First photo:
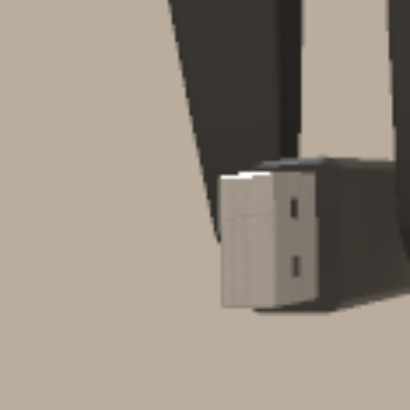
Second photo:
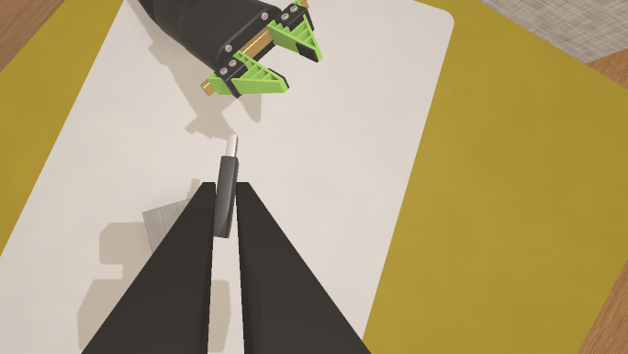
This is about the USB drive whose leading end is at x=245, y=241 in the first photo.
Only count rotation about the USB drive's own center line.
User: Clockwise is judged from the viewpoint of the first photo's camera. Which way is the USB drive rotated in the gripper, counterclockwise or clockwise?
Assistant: clockwise
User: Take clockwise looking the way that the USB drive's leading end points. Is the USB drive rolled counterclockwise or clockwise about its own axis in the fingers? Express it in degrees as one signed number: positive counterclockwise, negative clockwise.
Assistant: 5
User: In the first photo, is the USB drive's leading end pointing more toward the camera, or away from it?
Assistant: toward
